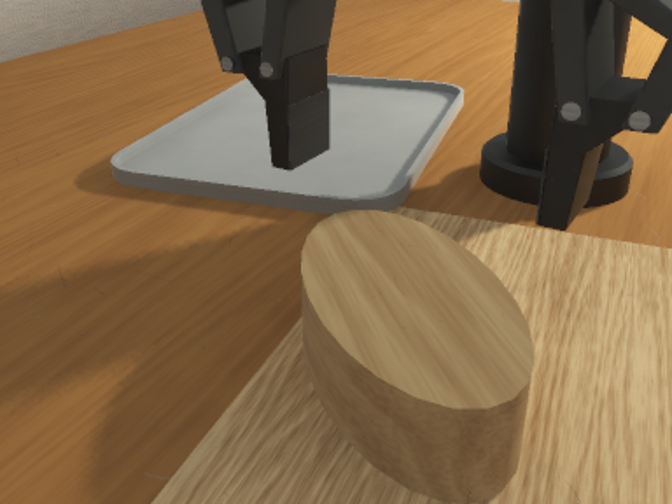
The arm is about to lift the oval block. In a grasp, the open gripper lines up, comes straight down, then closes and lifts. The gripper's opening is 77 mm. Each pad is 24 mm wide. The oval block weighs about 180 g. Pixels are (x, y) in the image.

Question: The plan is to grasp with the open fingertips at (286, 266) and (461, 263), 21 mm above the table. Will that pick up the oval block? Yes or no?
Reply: Yes
